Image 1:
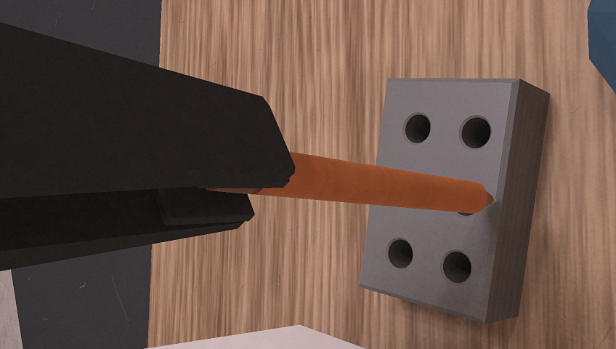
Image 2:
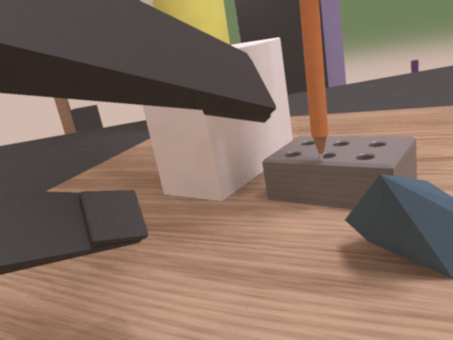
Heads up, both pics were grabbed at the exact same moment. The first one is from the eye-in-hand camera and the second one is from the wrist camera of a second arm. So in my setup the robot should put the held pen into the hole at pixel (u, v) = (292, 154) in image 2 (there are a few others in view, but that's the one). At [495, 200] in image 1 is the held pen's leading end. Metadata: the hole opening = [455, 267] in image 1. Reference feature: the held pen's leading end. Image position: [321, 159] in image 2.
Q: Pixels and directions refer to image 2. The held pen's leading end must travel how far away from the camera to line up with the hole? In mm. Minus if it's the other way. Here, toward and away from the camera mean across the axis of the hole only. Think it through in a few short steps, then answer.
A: Image 2: leading end at [321, 159], hole at [292, 154]
Image 1: leading end at [495, 200], hole at [455, 267]
Let g be the gap along the axis, d the offset away from image 2's camera, and s the offset to the right in image 2
s ≈ 13.9 mm
In image 2 it looks -4.4 mm out along the axis: 0.95 g + 0.31 d - 0.01 s = -4.4
In image 1 it looks -12.2 mm out along the axis: 0.47 g + 0.86 d + 0.17 s = -12.2
Solving: g = 1.3 mm, d = -17.6 mm
Answer: +17.6

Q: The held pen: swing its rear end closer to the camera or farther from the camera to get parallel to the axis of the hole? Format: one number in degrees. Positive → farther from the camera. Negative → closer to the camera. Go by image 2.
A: -2

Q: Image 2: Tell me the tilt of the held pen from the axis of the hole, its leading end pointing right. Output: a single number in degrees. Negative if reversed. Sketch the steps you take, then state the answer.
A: Leading end at [321, 159]
50 mm back along its center line: [313, 53]
If it were straight, that would be at [310, 54]
The difference has a component of 2.7 px right
At about 2.29 px/mm, that's 2.7 / 2.29 = 1.2 mm
Its rear end leans asin(1.2 / 50) = 1° that way, so its leading end points left
Answer: -1
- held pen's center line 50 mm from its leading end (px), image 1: [382, 186]
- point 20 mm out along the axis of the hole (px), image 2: [288, 117]
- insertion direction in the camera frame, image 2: [0.17, 0.93, 0.32]
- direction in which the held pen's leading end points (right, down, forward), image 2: [0.14, 0.95, 0.29]
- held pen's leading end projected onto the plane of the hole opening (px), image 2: [321, 161]
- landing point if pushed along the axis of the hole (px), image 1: [497, 200]

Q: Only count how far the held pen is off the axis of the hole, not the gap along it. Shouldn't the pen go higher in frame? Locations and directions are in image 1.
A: No

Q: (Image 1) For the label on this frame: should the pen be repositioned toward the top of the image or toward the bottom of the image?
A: Bottom
